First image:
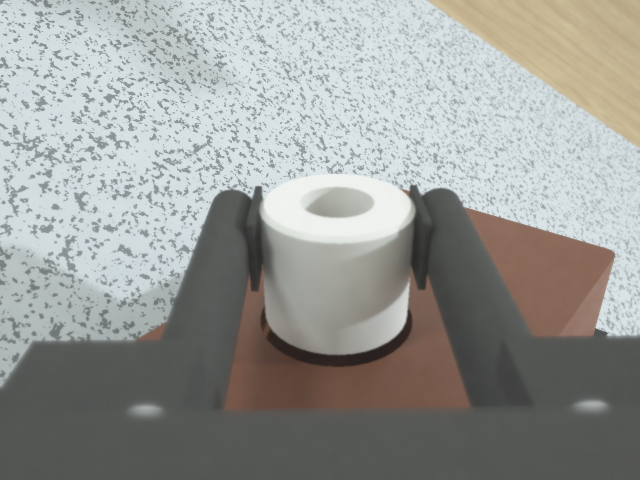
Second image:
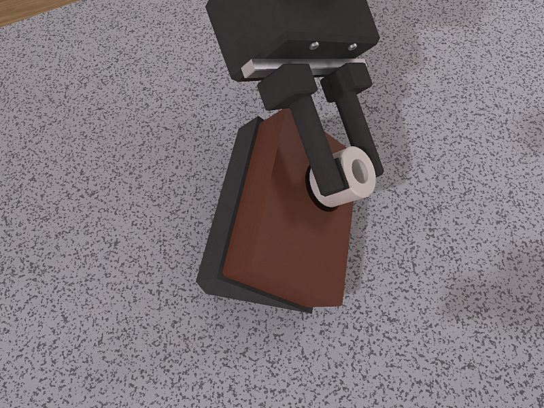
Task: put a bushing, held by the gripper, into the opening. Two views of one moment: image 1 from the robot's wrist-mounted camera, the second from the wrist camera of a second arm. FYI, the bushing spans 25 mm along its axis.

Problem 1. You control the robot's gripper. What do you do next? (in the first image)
It's lined up and straight, so push it straight in.
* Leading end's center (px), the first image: (336, 308)
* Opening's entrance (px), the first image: (336, 315)
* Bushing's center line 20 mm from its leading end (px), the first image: (336, 223)
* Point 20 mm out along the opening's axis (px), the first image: (336, 233)
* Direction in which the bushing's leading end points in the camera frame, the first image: [0.00, 0.88, 0.47]
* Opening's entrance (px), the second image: (324, 185)
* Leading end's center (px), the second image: (327, 183)
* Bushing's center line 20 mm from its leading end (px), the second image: (353, 173)
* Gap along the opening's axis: 2.6 mm
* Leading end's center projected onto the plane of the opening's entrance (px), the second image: (324, 184)
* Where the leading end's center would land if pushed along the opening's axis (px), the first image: (335, 318)
